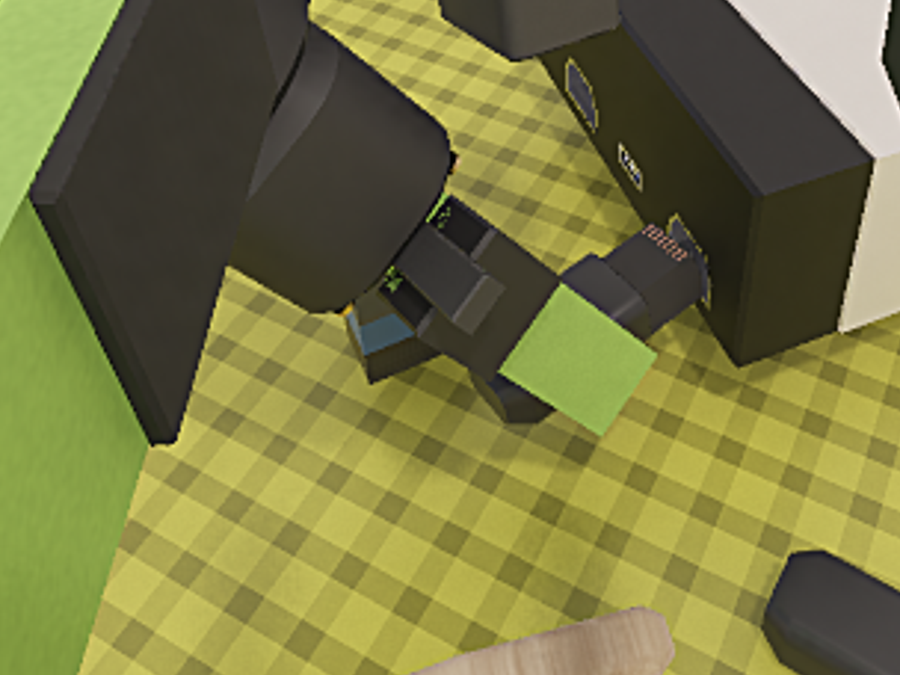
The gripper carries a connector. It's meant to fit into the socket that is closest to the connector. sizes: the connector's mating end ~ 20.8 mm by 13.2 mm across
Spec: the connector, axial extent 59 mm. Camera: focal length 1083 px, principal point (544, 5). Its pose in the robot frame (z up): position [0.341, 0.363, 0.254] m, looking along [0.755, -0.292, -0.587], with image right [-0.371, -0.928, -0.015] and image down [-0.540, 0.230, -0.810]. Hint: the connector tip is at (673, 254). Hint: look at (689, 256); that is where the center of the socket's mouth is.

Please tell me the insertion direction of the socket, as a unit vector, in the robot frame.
[0.00, -1.00, 0.00]
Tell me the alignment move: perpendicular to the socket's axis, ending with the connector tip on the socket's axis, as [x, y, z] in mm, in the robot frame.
[0.0, 0.0, -2.6]
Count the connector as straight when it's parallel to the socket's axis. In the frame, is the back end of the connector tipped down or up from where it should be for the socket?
down
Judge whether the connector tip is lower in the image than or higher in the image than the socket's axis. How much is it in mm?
1.5 mm higher
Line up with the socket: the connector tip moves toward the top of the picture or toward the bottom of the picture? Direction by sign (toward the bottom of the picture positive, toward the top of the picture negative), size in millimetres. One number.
1.5
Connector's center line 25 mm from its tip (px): (598, 310)
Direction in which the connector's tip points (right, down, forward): [0.79, -0.45, 0.42]
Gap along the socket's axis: 4.6 mm
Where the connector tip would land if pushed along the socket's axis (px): (689, 249)
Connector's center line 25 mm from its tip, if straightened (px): (583, 284)
